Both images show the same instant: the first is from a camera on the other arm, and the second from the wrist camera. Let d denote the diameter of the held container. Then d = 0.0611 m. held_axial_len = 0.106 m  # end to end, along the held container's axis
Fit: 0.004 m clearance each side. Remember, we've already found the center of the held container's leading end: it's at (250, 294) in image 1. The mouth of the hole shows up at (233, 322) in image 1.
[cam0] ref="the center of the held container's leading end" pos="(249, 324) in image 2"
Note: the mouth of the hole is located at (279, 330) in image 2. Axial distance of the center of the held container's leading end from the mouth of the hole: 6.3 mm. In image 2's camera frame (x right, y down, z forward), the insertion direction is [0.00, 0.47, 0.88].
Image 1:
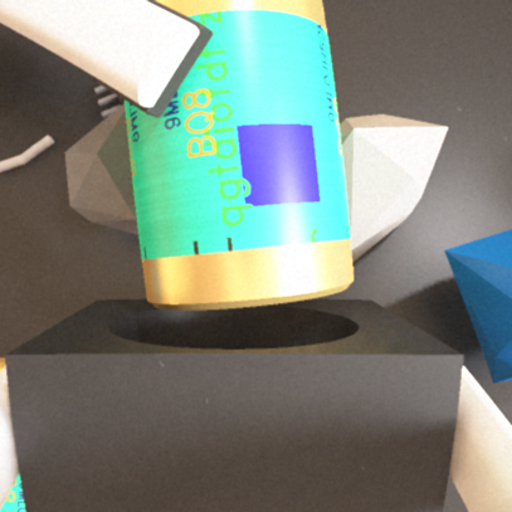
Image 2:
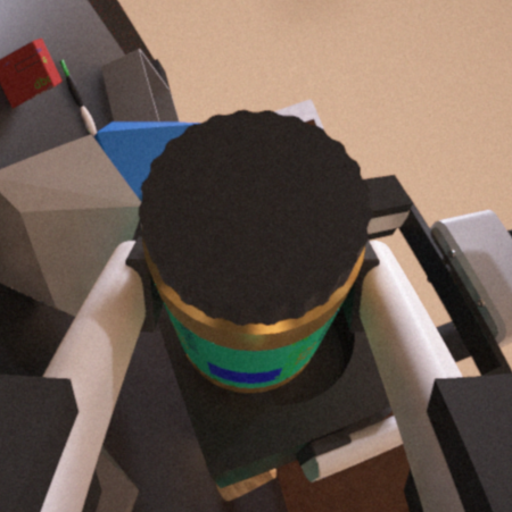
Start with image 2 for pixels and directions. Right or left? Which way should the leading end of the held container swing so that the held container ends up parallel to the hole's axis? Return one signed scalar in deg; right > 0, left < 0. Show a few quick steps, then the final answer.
Leading end at (249, 324)
50 mm back along its center line: (251, 282)
If it were straight, that would be at (248, 269)
The difference has a component of 3.9 px right
At about 2.88 px/mm, that's 3.9 / 2.88 = 1.4 mm
Its back end leans asin(1.4 / 50) = 2° that way, so its leading end points left
Answer: 2
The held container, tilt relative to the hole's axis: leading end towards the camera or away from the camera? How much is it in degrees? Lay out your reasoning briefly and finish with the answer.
If it were straight, the held container would be seen about 23° from end-on
It's seen about 17° from end-on
Its back end leans 23 - 17 = 6° towards the camera, so its leading end points away from the camera
Answer: Away, 6°
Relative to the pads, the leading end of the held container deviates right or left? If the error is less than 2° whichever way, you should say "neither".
neither
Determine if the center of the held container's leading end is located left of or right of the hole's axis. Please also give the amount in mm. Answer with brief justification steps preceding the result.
Leading end at (249, 324), hole at (279, 330)
Gap along the axis ≈ 6.3 mm
Pushed straight in, it lands at (249, 330)
Its miss has a component of 29.8 px left
Scale that way ≈ 2.22 px/mm
Offset = 29.8 / 2.22 = 13.4 mm
Answer: Left, 13.4 mm
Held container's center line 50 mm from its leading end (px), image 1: (233, 127)
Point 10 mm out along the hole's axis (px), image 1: (233, 286)
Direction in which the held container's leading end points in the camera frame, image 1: [0.10, 0.96, 0.25]
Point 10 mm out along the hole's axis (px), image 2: (280, 322)
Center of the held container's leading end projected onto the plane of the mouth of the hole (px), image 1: (250, 314)
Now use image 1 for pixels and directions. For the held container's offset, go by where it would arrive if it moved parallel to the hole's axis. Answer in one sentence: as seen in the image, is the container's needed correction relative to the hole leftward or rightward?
Its needed correction is leftward.
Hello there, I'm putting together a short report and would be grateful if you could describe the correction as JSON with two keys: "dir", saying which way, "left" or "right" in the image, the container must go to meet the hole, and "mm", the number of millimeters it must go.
{"dir": "left", "mm": 4.9}
